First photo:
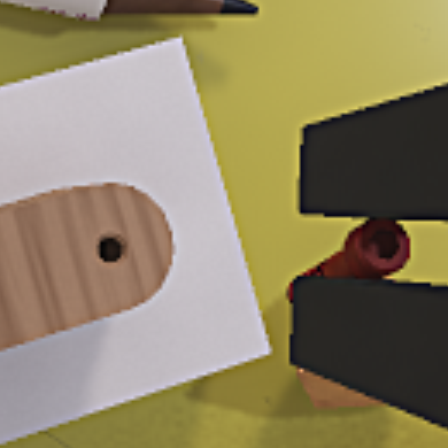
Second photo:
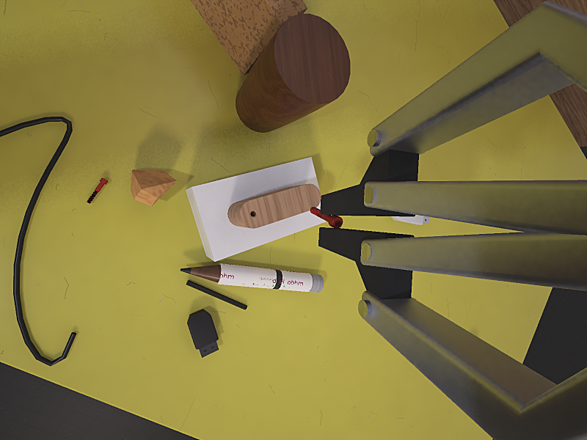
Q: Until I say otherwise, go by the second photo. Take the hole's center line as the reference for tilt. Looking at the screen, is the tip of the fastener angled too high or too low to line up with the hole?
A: Too high
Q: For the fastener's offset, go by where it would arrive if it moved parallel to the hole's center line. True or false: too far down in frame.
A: False
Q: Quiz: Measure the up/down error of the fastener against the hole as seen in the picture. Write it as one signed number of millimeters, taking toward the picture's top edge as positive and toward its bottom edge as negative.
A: +2.2 mm
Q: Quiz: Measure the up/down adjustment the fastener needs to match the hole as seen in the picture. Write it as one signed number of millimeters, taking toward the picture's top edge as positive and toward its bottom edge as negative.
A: -2.2 mm
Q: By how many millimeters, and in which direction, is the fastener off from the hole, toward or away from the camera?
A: 0.8 mm toward the camera
